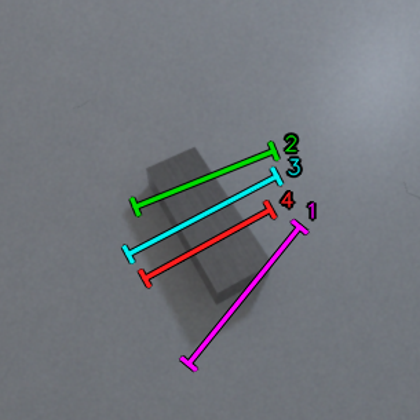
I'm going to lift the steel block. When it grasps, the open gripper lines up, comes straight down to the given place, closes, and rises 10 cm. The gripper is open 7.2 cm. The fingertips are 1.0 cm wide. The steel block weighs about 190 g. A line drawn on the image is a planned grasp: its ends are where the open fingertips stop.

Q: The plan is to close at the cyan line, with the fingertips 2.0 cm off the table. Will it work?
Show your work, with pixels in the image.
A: Open fingertips: [128, 254] and [276, 176]
Way in: clear.
Between the pads: nothing. They close 0.5 cm short of it.
Answer: No.
